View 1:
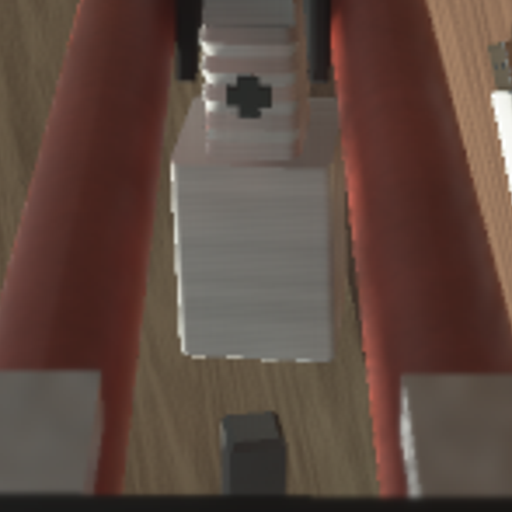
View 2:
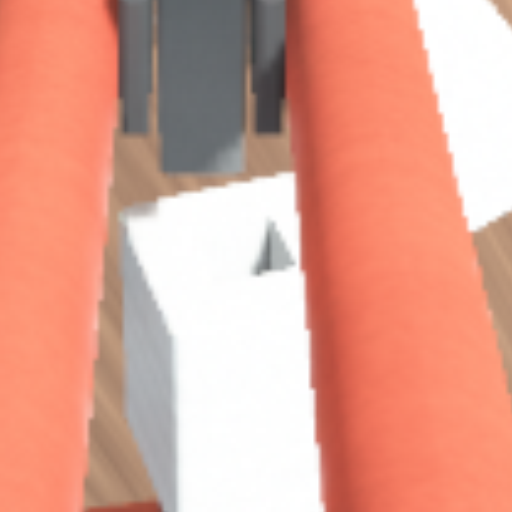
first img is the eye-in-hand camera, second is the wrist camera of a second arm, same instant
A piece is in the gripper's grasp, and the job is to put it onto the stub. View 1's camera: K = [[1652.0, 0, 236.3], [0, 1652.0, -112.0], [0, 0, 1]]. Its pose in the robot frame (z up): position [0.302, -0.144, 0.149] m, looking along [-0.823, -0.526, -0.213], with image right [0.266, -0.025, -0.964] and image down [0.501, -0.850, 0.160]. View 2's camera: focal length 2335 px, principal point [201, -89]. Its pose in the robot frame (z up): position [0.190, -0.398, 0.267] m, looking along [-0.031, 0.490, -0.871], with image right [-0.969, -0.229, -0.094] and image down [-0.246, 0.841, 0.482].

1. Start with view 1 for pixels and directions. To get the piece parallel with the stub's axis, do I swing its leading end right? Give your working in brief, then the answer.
Leading end at [266, 317]
30 mm back along its center line: [257, 72]
If it were straight, that would be at [268, 72]
The difference has a component of 10.9 px left
At about 9.39 px/mm, that's 10.9 / 9.39 = 1.2 mm
Its tail end leans asin(1.2 / 30) = 2° that way, so its leading end points right
Final answer: no
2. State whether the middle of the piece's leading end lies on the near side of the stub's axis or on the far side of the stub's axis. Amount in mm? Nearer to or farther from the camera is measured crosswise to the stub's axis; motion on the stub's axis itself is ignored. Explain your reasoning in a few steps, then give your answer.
View 1: leading end at [266, 317], stub at [253, 426]
View 2: leading end at [243, 248], stub at [201, 153]
Let g be the gap along the axis, d the offset away from view 1's camera, and s the offset to the right in view 1
s ≈ 1.3 mm
In view 1 it looks 11.6 mm out along the axis: 0.81 g + 0.59 d = 11.6
In view 2 it looks 3.4 mm across the axis (right is positive): 0.98 d - 0.18 s = 3.4
Solving: g = 11.6 mm, d = 3.7 mm
Final answer: 3.7 mm to the far side
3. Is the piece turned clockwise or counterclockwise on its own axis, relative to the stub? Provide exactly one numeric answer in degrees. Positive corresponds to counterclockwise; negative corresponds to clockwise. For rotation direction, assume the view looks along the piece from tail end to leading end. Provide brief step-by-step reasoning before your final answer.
Across its leading end, its midline runs from [192, 313] to [341, 320]
Matched to the stub, that would run from [191, 326] to [340, 308]
So it's rolled about 17° clockwise
Final answer: -17
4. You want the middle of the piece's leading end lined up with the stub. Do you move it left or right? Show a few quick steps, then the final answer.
Leading end at [266, 317], stub at [253, 426]
Gap along the axis ≈ 11.7 mm
Pushed straight on, it lands at [265, 406]
Its miss has a component of 11.8 px right
Scale that way ≈ 8.83 px/mm
Offset = 11.8 / 8.83 = 1.3 mm
Final answer: left
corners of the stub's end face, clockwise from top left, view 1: [226, 414], [273, 409], [281, 438], [234, 443]
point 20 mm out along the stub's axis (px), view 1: [254, 269]
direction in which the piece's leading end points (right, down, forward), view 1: [0.04, 0.95, 0.31]
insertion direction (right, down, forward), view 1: [0.00, 0.95, 0.31]
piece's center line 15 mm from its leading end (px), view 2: [243, 384]
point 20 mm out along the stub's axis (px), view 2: [201, 339]
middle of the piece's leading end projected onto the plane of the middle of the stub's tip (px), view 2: [244, 137]
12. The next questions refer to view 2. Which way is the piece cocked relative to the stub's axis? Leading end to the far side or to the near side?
far side
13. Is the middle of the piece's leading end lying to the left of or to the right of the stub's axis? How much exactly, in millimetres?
3.4 mm right
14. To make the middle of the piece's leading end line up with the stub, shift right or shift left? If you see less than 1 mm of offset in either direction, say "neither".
left
